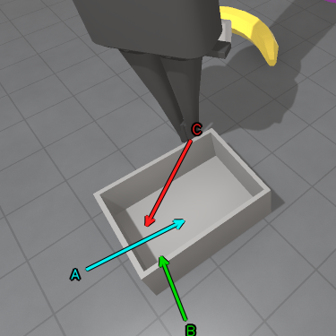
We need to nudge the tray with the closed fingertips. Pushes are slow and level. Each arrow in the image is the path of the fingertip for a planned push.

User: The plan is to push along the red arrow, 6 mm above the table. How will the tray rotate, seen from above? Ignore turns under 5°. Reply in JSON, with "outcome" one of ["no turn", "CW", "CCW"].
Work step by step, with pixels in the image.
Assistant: The push goes from (190, 140) to (146, 224).
In the image, it goes mostly down.
The center of mass is at (188, 206). Projected to the push's height, it's at (189, 211).
The push's line passes left of the center of mass.
Pushing down, left of the center of mass, turns it counterclockwise.
Answer: {"outcome": "CCW"}
